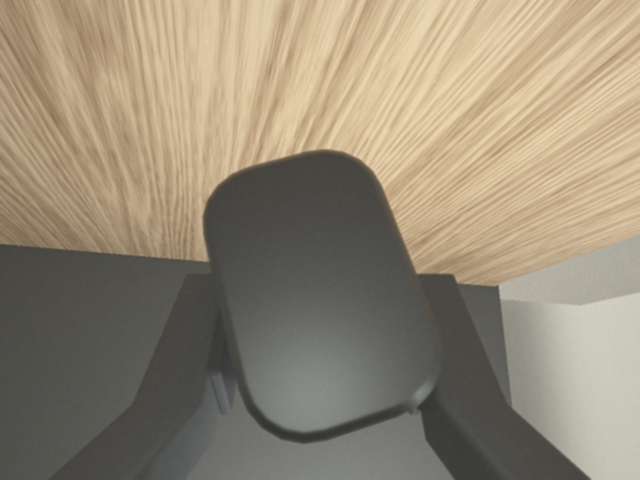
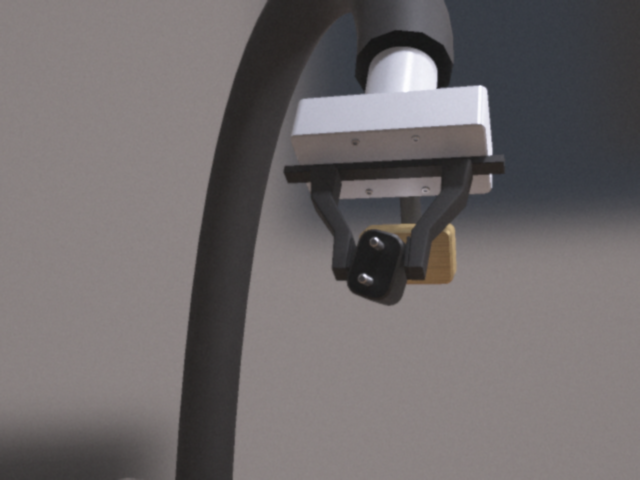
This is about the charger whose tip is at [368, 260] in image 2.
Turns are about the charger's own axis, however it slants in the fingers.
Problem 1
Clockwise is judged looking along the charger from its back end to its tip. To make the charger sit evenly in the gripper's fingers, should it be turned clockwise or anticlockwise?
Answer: clockwise
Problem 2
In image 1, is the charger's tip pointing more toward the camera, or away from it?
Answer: away
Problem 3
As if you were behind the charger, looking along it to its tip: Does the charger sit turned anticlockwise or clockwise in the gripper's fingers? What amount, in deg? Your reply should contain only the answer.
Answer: anticlockwise, 17 degrees
